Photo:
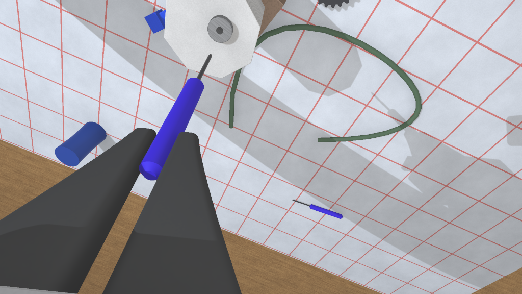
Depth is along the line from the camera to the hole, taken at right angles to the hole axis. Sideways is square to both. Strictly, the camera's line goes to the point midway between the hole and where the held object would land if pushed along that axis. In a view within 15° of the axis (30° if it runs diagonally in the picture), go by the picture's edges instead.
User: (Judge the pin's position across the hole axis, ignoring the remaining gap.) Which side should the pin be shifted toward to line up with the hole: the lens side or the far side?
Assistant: the far side
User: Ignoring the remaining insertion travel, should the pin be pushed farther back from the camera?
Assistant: Yes.
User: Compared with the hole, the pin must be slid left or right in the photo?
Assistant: Left
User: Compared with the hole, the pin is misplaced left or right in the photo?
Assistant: Right
